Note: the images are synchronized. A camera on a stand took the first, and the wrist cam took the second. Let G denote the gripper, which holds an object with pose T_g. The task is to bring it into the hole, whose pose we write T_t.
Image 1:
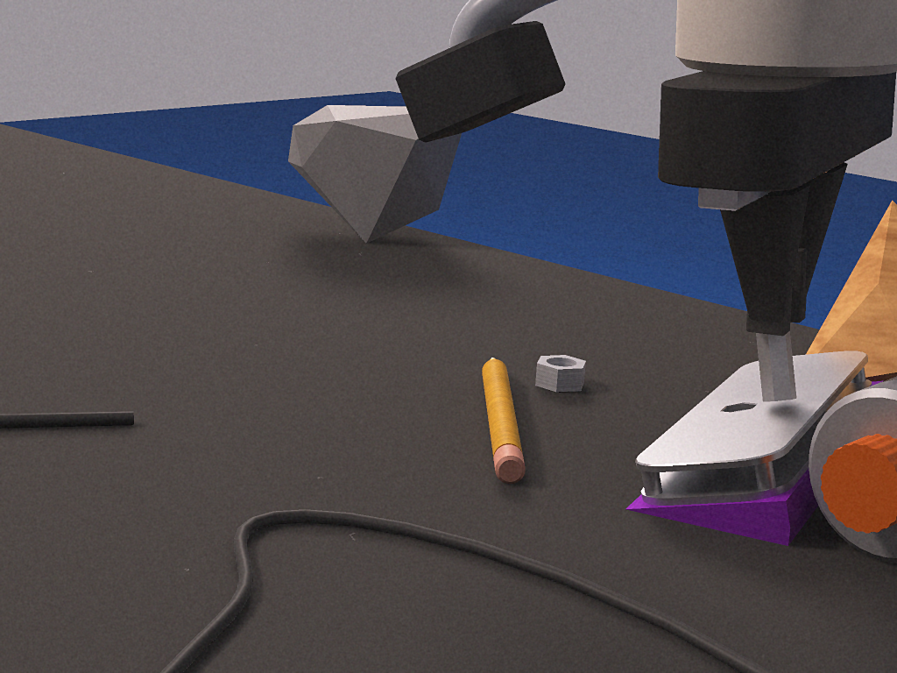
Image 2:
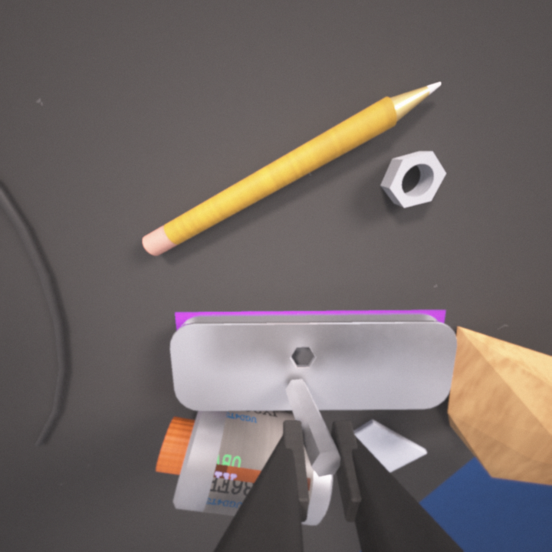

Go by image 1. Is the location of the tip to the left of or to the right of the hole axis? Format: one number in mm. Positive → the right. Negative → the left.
12.5

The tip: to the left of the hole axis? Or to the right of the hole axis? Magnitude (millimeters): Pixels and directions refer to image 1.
right, 12.5 mm

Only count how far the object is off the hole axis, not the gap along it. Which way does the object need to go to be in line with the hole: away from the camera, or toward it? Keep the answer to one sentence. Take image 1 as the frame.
It needs to go away from the camera.

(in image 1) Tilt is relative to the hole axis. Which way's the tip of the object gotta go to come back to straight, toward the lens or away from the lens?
Away

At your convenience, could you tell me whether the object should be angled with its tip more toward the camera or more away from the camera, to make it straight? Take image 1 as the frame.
Away

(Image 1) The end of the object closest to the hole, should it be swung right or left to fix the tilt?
It should be swung right.
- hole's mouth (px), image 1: (738, 407)
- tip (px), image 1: (779, 400)
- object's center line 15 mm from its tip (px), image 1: (774, 350)
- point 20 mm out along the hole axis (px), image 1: (728, 344)
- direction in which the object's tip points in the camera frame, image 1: [0.10, 0.99, 0.00]
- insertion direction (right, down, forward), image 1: [0.19, 0.97, 0.15]
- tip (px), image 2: (296, 388)
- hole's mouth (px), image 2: (303, 357)
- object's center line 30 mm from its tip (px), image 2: (320, 446)
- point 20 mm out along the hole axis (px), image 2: (309, 386)
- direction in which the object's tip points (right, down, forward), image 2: [-0.18, -0.20, 0.96]
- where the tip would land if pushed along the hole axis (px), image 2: (296, 385)
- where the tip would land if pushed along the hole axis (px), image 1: (780, 406)

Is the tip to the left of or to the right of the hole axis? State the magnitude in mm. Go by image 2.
left, 5.2 mm

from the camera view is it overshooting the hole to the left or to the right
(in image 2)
to the left
